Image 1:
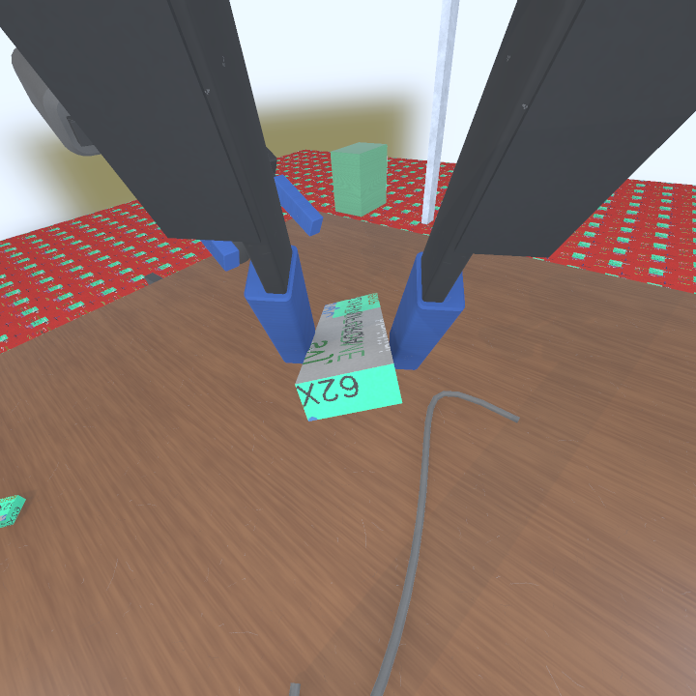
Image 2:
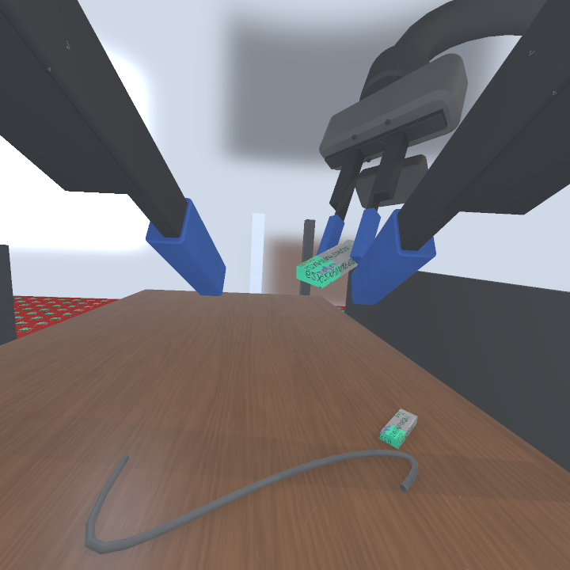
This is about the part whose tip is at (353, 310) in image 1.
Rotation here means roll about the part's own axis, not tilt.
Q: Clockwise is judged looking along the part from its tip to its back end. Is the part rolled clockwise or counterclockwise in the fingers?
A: clockwise
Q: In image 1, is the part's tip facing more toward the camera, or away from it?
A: away
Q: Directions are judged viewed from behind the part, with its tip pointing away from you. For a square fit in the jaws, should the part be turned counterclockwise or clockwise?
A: clockwise
